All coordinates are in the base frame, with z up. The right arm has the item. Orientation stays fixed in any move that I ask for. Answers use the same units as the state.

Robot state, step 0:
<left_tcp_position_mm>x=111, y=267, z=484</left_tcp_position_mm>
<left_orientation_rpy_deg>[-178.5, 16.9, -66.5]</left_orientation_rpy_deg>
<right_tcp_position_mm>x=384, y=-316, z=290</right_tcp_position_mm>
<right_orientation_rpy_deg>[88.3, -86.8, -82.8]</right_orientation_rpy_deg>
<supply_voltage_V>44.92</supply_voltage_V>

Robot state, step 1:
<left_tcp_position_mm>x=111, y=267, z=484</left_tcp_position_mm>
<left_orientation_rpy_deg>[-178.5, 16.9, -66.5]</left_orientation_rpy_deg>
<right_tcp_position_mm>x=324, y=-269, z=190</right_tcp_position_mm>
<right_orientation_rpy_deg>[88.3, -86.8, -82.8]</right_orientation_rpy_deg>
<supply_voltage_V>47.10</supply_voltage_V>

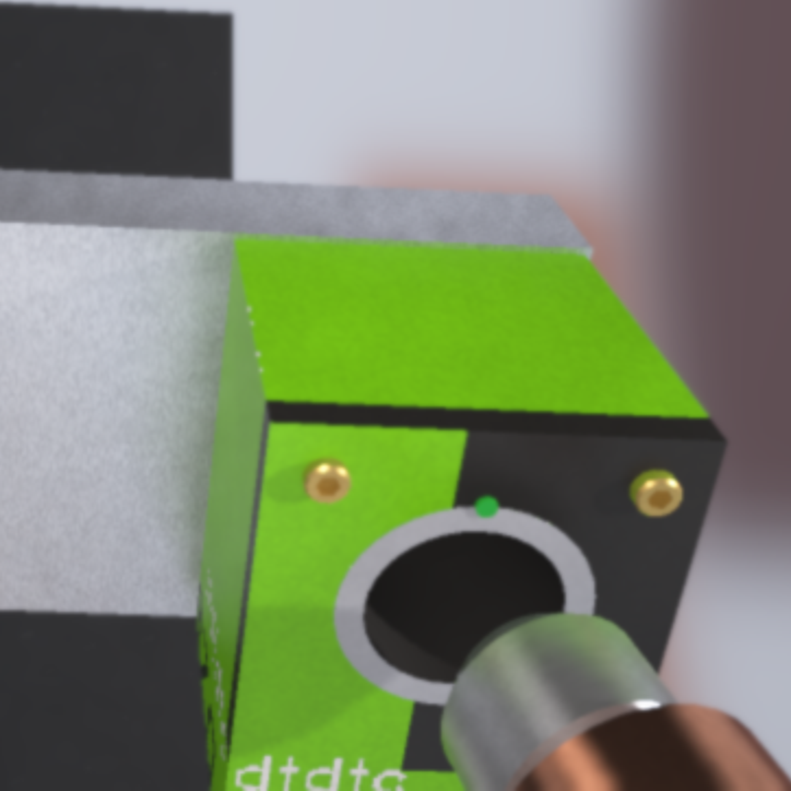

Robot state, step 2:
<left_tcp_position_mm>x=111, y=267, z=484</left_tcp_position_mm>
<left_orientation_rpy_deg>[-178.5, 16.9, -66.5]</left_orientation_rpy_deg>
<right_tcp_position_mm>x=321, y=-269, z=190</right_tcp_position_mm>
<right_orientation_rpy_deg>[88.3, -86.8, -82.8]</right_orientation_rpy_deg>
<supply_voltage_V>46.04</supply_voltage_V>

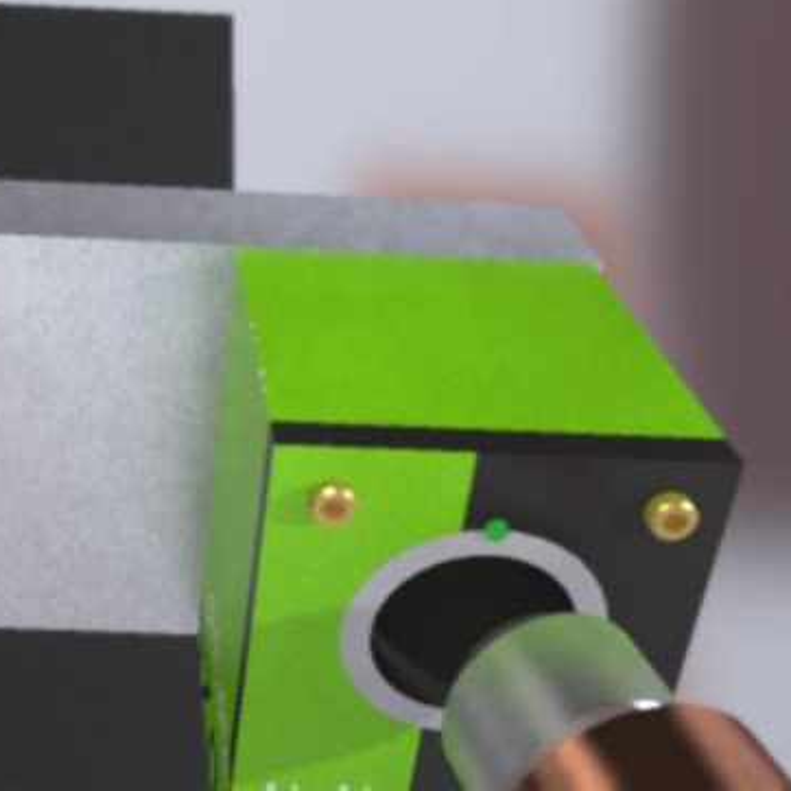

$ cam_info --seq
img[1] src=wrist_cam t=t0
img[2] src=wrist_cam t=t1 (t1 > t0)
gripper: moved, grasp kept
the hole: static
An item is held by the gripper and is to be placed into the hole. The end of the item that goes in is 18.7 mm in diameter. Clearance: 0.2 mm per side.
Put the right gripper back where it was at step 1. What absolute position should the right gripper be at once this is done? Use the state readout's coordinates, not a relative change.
x=324, y=-269, z=190
